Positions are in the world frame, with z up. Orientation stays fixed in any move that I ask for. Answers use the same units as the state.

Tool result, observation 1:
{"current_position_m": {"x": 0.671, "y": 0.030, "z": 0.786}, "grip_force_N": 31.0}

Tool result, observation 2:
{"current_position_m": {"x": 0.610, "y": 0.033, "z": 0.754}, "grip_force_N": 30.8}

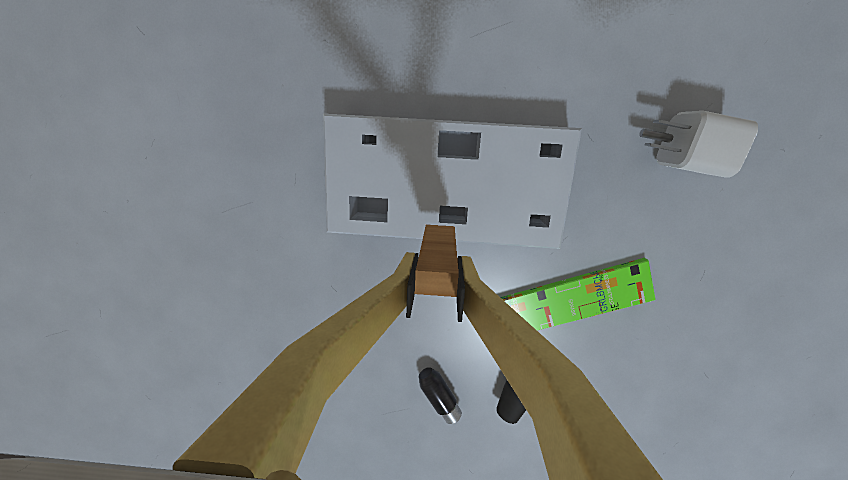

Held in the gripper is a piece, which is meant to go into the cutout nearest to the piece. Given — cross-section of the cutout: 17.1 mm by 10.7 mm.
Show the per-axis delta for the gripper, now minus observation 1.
{"x": -0.061, "y": 0.003, "z": -0.032}
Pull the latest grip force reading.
30.8 N
